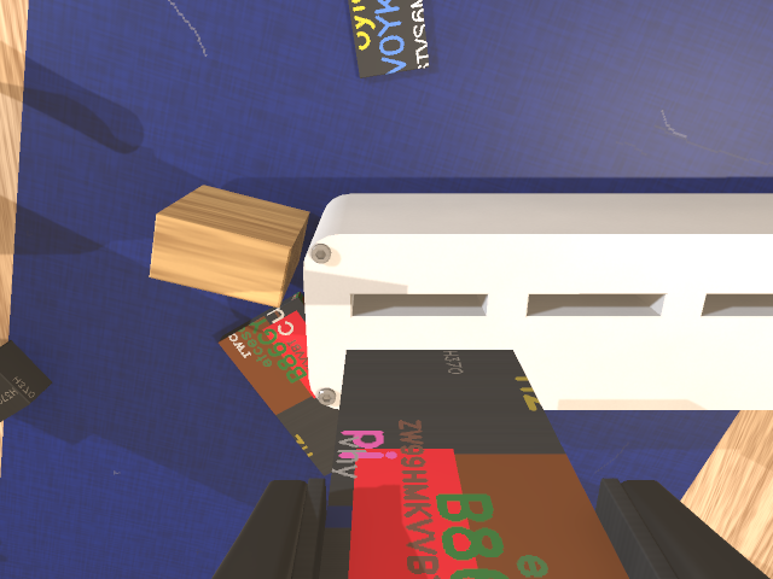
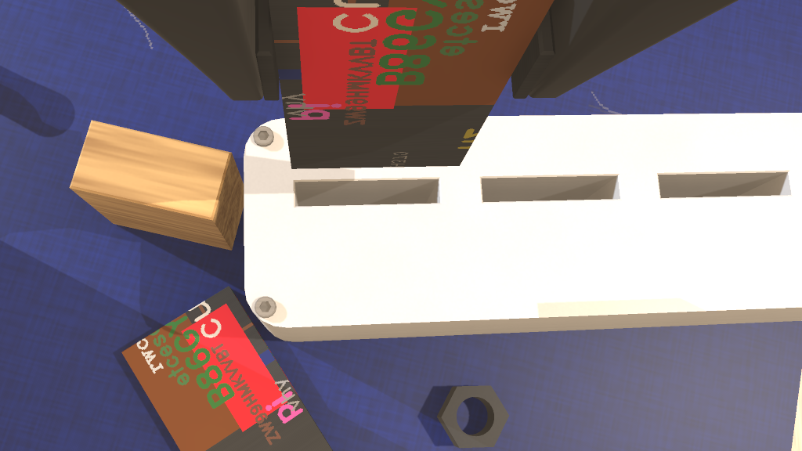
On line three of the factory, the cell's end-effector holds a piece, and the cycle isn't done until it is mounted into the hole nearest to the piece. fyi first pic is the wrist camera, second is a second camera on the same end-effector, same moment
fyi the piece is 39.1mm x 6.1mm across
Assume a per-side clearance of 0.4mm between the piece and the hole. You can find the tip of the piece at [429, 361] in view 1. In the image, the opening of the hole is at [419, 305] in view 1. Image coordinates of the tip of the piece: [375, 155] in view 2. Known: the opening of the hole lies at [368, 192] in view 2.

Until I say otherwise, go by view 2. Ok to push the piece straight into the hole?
Yes. It's lined up and straight, so push it straight in.
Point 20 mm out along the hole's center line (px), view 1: [425, 335]
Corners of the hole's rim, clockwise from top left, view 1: [351, 294], [488, 294], [486, 316], [351, 316]
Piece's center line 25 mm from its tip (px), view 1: [440, 422]
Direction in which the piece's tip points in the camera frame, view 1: [0.00, -0.36, 0.93]
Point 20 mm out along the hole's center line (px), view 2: [372, 171]
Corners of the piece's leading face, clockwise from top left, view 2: [291, 144], [457, 141], [459, 166], [291, 169]
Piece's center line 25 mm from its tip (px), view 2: [384, 116]
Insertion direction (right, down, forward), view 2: [-0.10, 0.21, 0.97]
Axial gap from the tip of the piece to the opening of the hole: 34 mm
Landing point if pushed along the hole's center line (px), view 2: [367, 192]
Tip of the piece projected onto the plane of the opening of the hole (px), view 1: [419, 305]
